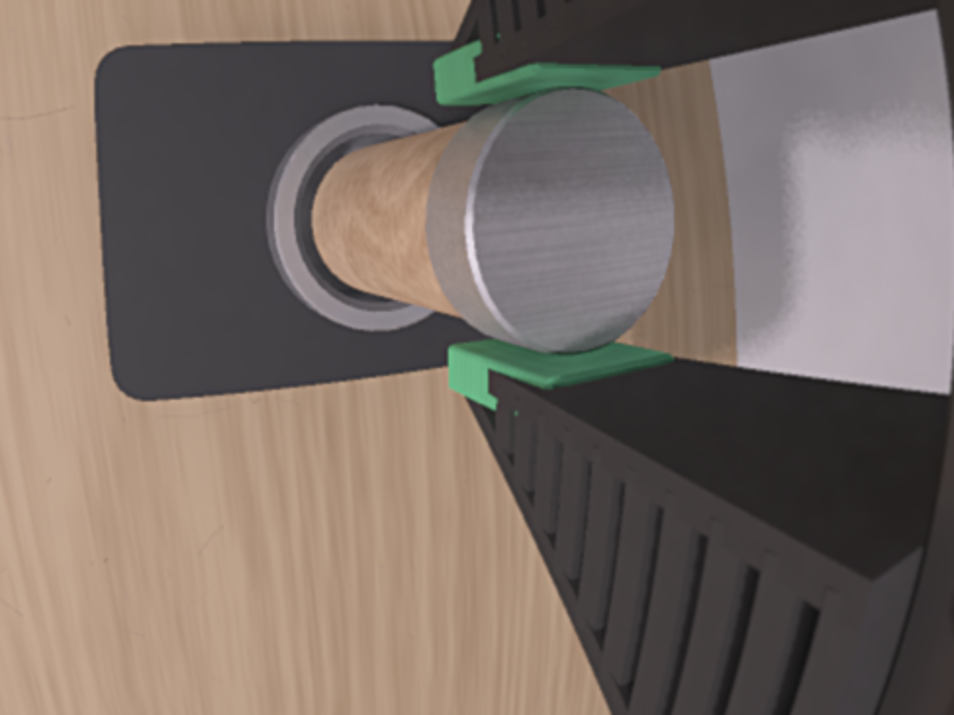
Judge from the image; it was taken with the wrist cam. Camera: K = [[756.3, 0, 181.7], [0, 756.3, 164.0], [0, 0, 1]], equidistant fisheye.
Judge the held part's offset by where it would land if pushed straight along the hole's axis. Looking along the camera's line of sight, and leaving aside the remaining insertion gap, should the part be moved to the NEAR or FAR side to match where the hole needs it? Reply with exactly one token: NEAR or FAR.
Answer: FAR
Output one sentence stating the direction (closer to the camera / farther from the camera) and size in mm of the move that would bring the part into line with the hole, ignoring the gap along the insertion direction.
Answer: Move it 1.9 mm farther from the camera.
